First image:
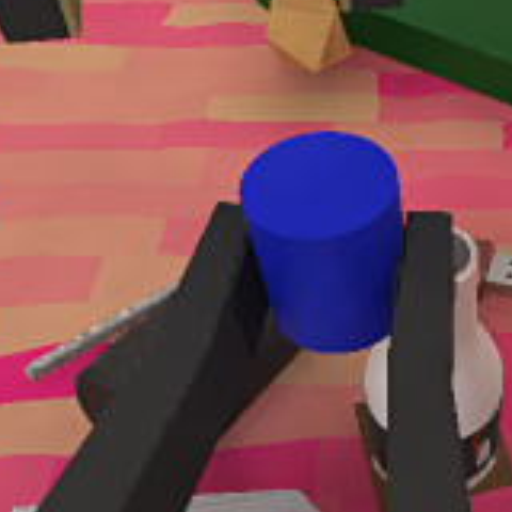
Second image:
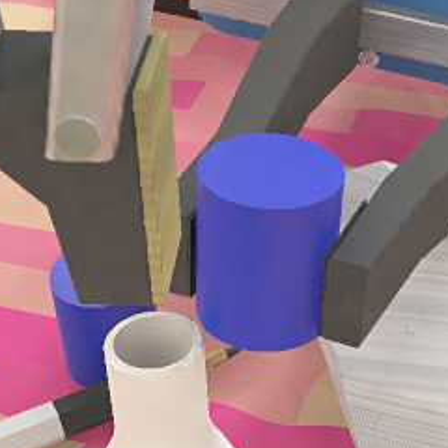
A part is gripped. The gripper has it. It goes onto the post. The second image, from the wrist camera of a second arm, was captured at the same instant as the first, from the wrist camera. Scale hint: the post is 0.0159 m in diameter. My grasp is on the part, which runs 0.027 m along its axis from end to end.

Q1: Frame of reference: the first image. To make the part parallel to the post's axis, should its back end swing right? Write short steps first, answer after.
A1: Leading end at [343, 300]
20 mm back along its center line: [326, 216]
If it were straight, that would be at [334, 213]
The difference has a component of 7.4 px left
At about 6.84 px/mm, that's 7.4 / 6.84 = 1.1 mm
Its back end leans asin(1.1 / 20) = 3° that way, so its leading end points right
Answer: yes
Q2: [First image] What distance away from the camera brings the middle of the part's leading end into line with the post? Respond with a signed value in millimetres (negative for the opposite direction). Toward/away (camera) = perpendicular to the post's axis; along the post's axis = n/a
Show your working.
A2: The first image: leading end at [343, 300], post at [434, 253]
The second image: leading end at [264, 309], post at [153, 341]
Let g be the gap along the axis, d the offset away from the first image's camera, and s the offset to the right in the first image
s ≈ -15.7 mm
In the first image it looks -7.7 mm out along the axis: 0.69 g + 0.72 d + 0.05 s = -7.7
In the second image it looks 3.1 mm out along the axis: 0.76 g - 0.6 d + 0.25 s = 3.1
Solving: g = 0.9 mm, d = -10.5 mm
Answer: +10.5
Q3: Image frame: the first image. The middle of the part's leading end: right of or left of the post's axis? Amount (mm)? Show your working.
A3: Leading end at [343, 300], post at [434, 253]
Gap along the axis ≈ 0.8 mm
Pushed straight on, it lands at [343, 303]
Its miss has a component of 92.7 px left
Scale that way ≈ 5.9 px/mm
Offset = 92.7 / 5.9 = 15.7 mm
Answer: left, 15.7 mm
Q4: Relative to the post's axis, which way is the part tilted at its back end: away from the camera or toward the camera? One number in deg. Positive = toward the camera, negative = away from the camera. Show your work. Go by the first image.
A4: If it were straight, the part would be seen about 41° from end-on
It's seen about 40° from end-on
Its back end leans 41 - 40 = 1° toward the camera, so its leading end points away from the camera
Answer: +1
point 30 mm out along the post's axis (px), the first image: [433, 119]
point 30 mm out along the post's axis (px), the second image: [137, 183]
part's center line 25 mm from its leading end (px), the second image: [270, 180]
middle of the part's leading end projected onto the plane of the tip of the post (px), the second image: [264, 313]
